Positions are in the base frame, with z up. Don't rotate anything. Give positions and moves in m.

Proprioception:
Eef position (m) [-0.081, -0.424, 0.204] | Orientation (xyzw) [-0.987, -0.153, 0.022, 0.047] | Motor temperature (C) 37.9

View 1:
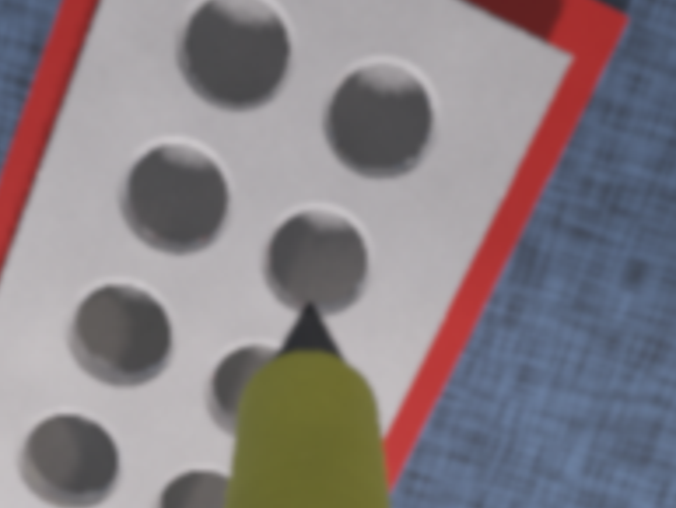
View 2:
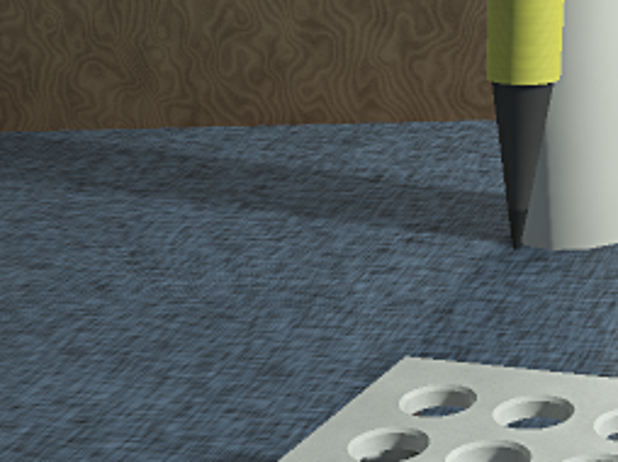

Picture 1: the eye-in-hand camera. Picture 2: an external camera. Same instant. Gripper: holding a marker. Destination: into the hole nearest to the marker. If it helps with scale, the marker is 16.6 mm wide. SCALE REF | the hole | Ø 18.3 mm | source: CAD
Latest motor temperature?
37.9 C

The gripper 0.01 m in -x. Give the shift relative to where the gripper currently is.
[-0.010, 0.000, 0.000]
